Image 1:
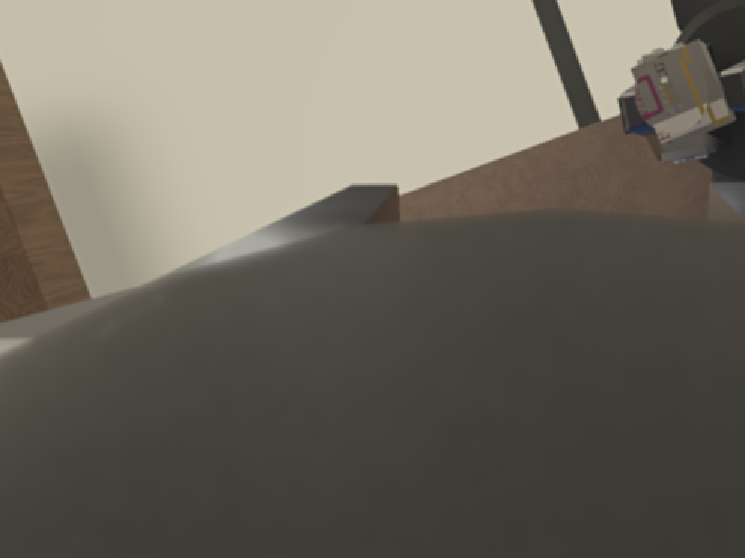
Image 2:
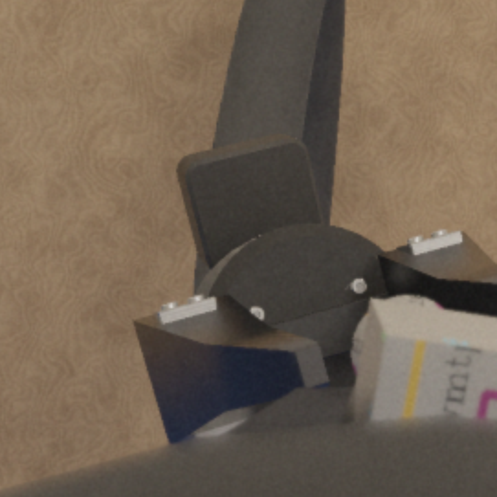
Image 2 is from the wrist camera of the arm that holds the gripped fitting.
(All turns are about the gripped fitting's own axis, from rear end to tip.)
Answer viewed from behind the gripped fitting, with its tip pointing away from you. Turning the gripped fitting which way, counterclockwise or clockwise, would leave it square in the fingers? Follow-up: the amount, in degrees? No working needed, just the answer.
Counterclockwise, 11 deg
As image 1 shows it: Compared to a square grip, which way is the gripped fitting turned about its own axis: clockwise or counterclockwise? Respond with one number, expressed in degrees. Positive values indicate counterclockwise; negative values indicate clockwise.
11
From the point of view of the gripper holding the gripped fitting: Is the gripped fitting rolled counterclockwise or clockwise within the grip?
Clockwise
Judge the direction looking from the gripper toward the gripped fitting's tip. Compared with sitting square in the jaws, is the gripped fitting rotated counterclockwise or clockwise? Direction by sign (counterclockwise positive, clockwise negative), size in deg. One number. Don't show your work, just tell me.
-11
